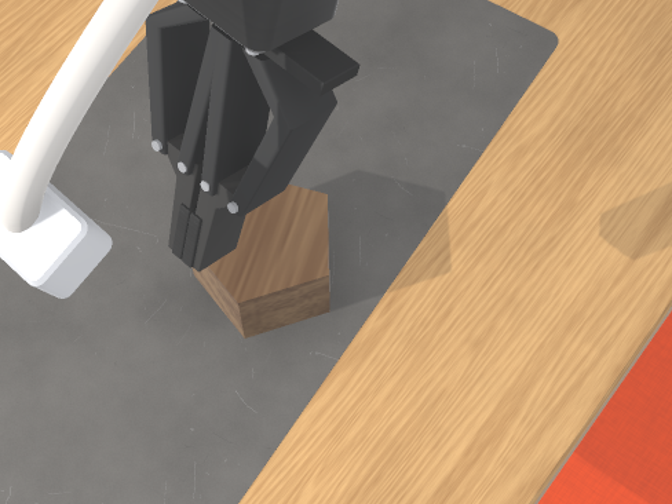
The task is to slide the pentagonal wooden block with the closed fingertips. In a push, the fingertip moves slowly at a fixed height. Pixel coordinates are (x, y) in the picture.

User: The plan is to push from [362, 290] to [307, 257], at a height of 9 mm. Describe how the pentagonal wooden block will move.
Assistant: It slides, and turns counterclockwise by about 10° (seen from above).
